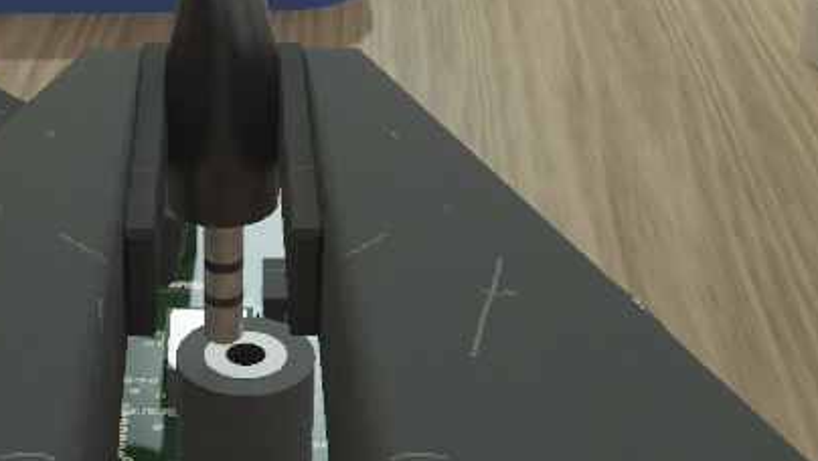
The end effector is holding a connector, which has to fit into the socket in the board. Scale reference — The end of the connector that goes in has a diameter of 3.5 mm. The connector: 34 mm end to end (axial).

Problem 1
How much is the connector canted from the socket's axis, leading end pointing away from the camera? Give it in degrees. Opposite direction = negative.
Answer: 1
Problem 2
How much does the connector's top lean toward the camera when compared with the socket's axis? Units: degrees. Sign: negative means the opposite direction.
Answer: 1
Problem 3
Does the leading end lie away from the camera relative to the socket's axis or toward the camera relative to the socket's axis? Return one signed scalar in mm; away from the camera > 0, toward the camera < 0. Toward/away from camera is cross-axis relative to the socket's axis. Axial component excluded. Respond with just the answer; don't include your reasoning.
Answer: -2
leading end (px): (223, 337)
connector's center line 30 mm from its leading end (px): (222, 27)
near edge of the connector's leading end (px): (223, 345)
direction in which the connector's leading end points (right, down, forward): [0.00, 0.90, 0.44]
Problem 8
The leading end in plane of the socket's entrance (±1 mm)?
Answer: no
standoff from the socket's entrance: 3 mm
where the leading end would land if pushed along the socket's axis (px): (223, 364)
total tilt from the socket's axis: 1°
